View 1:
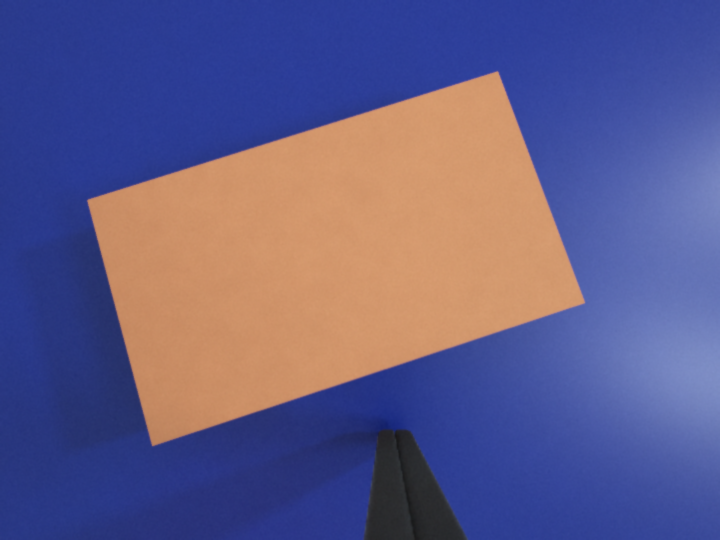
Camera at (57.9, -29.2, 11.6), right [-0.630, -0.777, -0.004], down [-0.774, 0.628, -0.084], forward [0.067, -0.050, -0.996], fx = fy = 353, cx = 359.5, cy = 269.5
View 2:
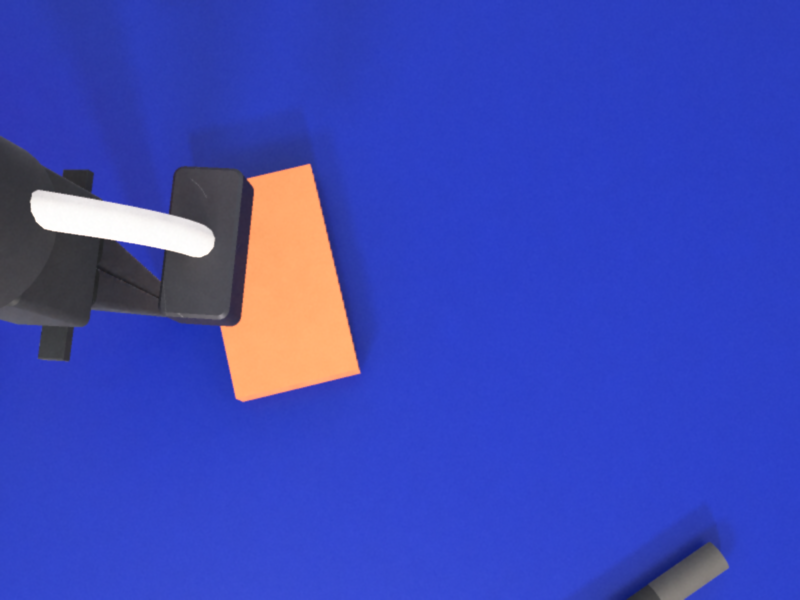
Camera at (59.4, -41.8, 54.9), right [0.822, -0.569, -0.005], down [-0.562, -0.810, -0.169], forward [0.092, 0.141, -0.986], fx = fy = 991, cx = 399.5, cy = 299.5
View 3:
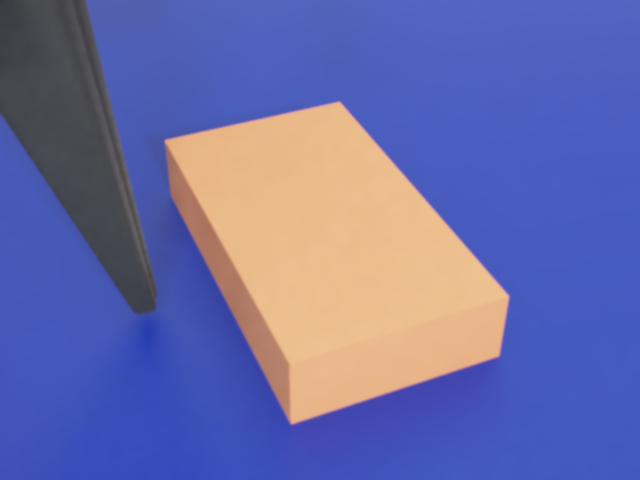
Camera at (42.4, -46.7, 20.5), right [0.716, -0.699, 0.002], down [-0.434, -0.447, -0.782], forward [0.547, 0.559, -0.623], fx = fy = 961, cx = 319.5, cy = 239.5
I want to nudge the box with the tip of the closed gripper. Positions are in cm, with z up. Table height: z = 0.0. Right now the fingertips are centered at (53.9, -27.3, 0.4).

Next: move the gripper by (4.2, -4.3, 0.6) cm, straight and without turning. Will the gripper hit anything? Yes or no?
Yes

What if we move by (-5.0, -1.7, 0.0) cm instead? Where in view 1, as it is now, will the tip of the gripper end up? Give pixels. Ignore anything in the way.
(545, 535)
